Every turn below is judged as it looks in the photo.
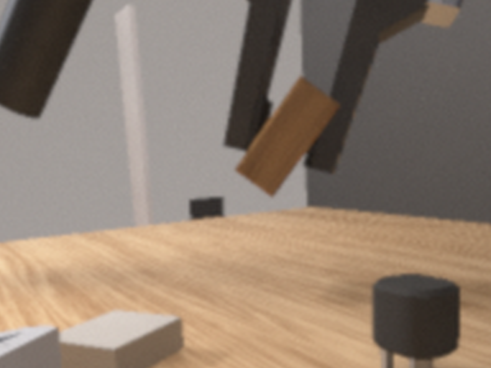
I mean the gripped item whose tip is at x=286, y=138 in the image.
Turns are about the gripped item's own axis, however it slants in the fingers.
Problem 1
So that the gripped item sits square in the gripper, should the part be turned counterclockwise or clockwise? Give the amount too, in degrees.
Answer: counterclockwise, 21.7°
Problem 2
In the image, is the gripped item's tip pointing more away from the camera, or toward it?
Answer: toward
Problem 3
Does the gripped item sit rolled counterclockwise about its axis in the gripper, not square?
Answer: no
